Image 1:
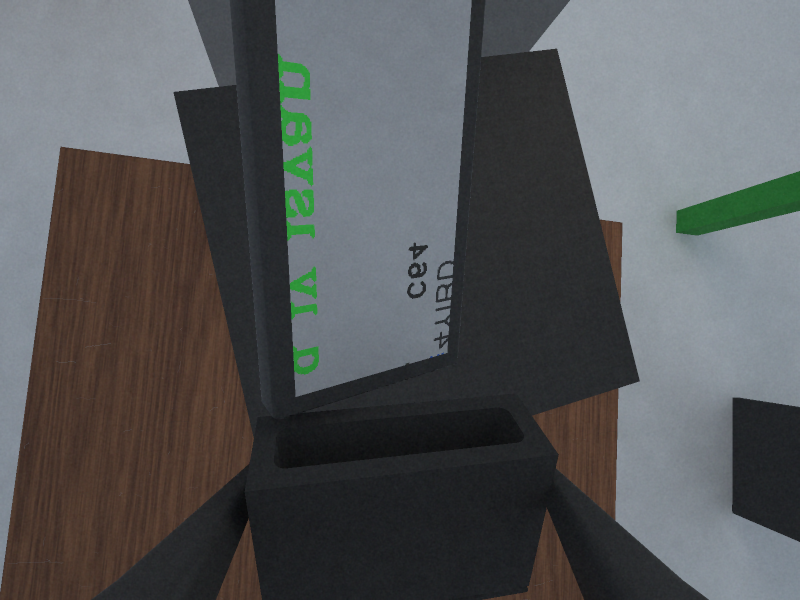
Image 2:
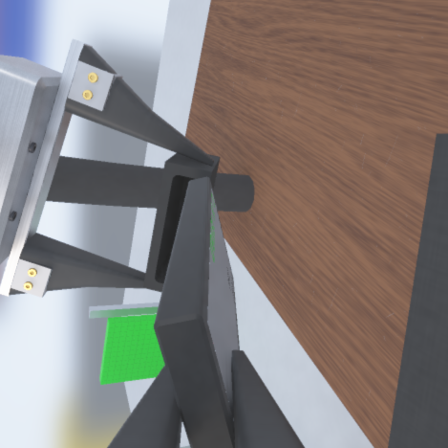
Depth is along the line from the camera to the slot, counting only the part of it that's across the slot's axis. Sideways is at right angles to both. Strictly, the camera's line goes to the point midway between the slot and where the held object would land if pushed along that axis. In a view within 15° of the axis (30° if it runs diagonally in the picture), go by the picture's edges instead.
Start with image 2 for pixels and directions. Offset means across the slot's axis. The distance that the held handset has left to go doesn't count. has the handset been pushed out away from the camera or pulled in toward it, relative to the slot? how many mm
pulled in toward the camera, 9.1 mm

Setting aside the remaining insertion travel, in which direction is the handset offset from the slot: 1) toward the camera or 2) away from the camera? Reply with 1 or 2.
1

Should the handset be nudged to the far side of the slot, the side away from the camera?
Yes

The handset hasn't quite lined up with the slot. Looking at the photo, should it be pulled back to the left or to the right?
It should be pulled back to the left.

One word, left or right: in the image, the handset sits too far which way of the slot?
right

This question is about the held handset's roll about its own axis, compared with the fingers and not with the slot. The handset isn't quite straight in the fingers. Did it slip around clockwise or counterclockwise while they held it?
It slipped around counterclockwise, 14 degrees.

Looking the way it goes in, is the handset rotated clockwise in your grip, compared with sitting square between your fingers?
No

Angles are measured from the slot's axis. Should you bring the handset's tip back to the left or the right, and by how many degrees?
The right, 6°

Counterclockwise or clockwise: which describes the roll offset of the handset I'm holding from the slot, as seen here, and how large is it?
Counterclockwise, 24°.
